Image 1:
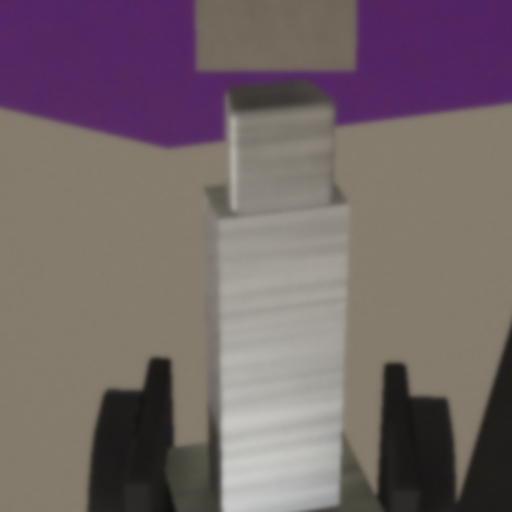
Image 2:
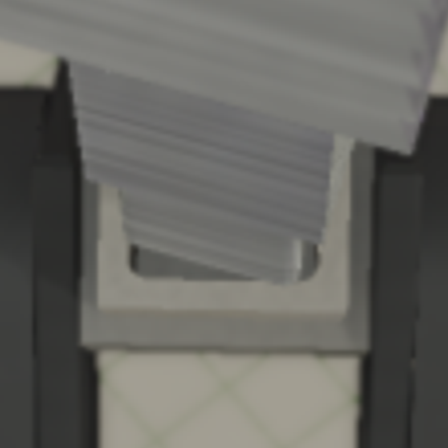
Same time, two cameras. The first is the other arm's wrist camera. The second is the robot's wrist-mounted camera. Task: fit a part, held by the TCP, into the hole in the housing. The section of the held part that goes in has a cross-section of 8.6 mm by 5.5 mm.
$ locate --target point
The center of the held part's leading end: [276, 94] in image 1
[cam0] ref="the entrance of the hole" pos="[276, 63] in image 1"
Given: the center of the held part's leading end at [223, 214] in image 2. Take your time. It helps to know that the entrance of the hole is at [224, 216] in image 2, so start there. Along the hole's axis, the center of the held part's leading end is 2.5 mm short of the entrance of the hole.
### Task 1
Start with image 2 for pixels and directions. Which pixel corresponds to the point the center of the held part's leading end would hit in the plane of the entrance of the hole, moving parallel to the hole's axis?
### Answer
[224, 218]
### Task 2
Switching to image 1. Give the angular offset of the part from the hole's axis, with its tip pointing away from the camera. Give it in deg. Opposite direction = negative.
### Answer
-14
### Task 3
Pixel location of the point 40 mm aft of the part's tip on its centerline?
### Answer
[273, 492]
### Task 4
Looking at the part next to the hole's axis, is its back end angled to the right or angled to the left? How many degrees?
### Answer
0 degrees
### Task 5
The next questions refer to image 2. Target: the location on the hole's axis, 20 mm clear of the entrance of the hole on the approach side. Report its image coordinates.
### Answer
[217, 180]
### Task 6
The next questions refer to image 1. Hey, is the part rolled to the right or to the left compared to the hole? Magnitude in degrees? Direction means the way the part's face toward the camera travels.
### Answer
right, 15 degrees
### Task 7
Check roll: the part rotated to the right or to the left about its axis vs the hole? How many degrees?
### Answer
right, 15 degrees
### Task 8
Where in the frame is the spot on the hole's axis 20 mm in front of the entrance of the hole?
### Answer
[276, 305]
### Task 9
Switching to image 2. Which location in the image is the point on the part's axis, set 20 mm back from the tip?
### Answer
[222, 57]
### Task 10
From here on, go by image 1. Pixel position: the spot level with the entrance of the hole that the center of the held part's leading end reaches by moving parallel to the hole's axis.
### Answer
[276, 63]
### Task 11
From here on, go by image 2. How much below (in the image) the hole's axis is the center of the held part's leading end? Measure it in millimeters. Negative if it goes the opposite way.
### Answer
0.1
